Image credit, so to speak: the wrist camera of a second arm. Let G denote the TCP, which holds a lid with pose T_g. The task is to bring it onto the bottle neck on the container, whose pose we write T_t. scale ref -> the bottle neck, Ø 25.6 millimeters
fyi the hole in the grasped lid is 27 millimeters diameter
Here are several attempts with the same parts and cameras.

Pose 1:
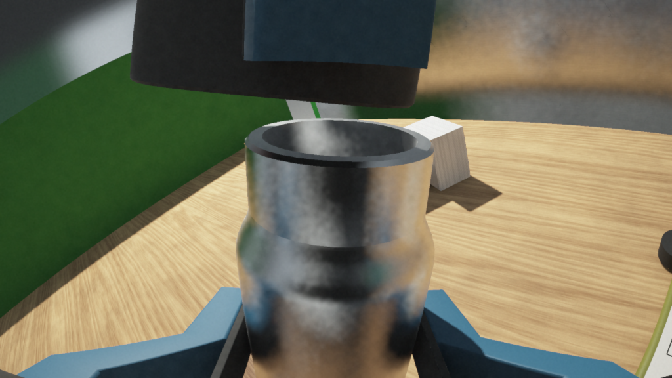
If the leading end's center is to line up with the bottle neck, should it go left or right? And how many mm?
8.5 mm right
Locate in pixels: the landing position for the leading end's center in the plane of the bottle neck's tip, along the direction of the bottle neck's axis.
(273, 144)

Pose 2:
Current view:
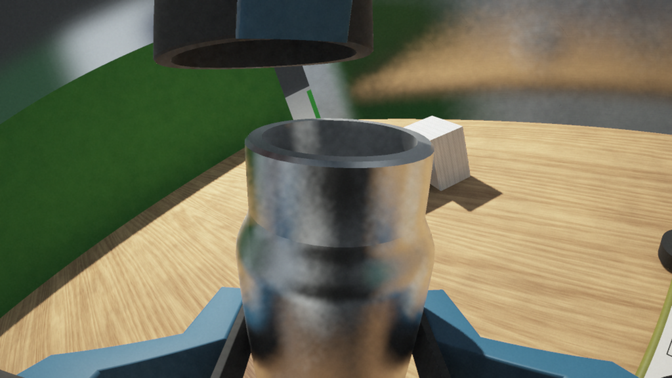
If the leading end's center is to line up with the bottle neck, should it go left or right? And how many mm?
10.9 mm right
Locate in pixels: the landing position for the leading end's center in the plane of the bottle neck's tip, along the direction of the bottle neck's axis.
(263, 125)

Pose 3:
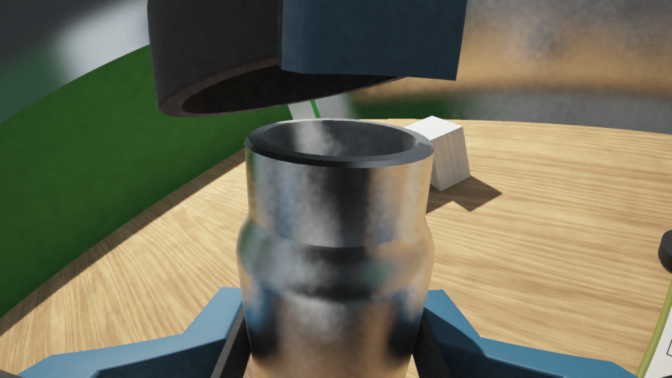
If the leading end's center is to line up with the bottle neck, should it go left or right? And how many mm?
5.0 mm right
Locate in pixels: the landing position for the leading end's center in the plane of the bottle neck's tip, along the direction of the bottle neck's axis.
(300, 144)

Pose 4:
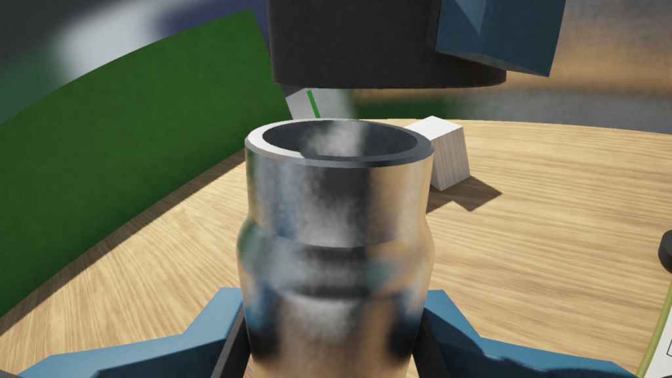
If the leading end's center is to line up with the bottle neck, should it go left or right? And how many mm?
6.3 mm left
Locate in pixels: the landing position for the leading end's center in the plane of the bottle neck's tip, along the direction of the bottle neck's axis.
(385, 132)

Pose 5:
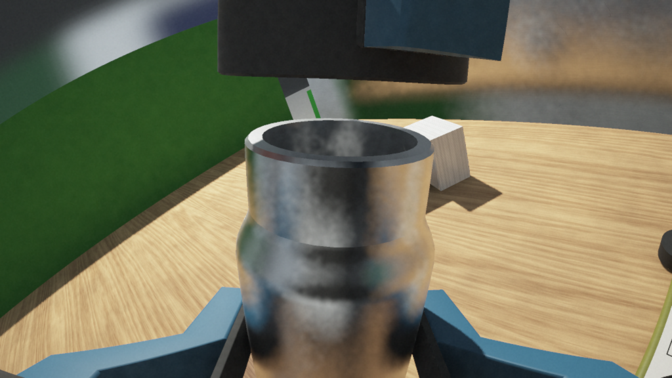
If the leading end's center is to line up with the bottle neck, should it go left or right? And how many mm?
0.0 mm
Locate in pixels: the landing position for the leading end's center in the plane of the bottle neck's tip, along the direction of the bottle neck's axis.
(340, 134)

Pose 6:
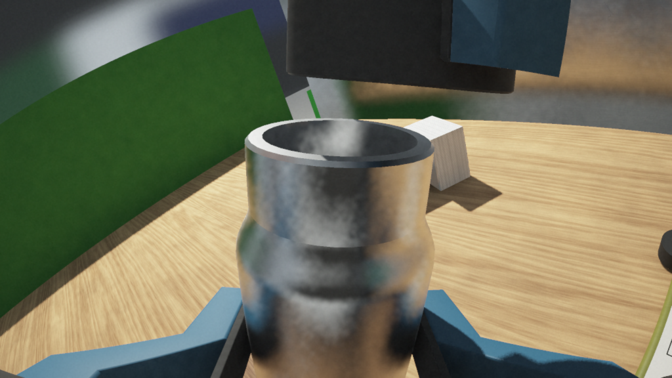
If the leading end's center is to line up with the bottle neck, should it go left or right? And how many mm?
7.9 mm left
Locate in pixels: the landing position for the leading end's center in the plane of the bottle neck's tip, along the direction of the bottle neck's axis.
(396, 132)

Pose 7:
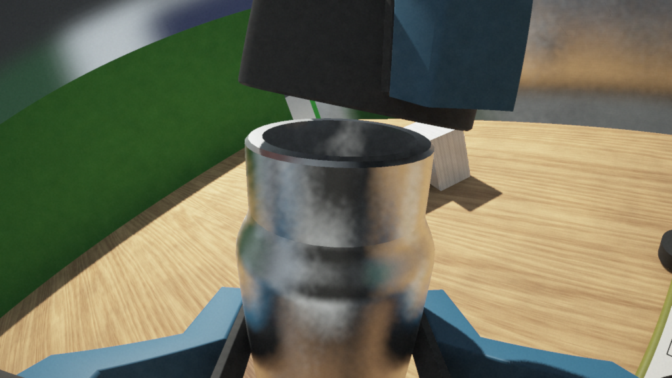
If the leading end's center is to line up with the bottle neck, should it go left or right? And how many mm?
1.9 mm left
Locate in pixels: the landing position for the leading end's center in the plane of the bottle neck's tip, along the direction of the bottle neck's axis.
(354, 133)

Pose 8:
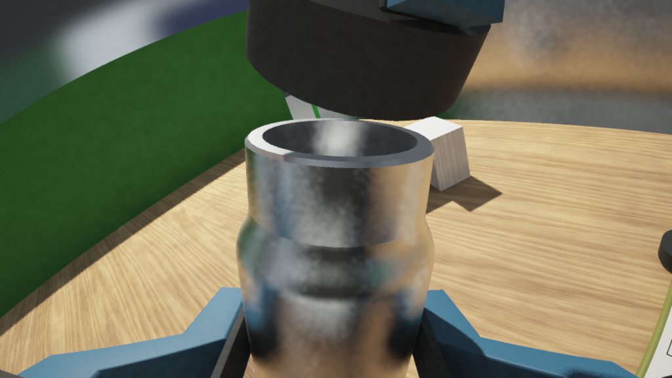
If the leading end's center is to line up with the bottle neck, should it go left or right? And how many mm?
1.7 mm left
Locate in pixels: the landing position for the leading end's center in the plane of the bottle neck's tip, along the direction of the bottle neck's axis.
(352, 126)
